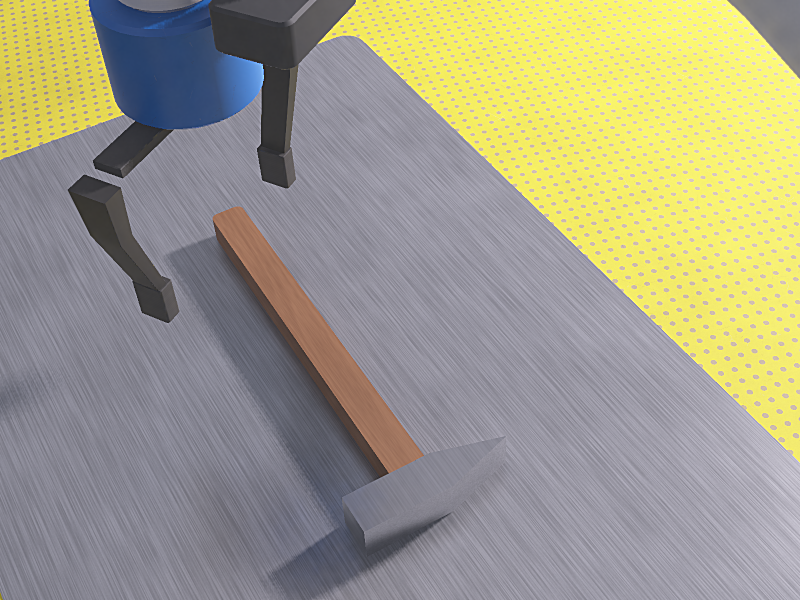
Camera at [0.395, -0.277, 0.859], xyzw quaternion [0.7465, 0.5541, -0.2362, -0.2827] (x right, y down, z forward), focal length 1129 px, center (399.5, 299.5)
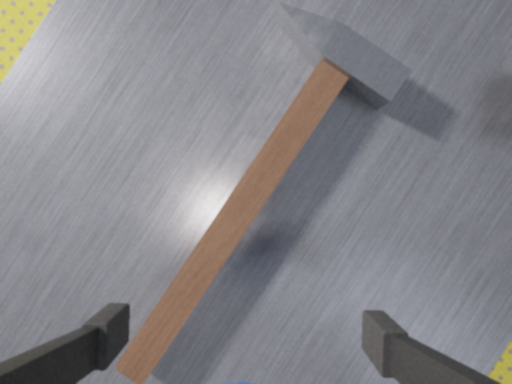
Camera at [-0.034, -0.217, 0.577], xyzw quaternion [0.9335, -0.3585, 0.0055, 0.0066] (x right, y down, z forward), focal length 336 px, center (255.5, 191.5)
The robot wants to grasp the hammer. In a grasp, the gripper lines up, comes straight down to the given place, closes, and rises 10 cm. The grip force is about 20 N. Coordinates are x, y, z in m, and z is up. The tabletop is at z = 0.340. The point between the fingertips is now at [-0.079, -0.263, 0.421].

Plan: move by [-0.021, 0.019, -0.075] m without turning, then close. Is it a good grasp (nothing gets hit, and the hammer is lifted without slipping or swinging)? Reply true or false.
false

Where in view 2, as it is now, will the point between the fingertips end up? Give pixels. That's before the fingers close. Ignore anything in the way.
[207, 282]

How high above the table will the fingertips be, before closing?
0.005 m

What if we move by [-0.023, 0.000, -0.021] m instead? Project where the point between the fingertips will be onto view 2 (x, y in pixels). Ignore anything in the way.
[214, 339]

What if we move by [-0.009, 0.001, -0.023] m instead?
[232, 318]
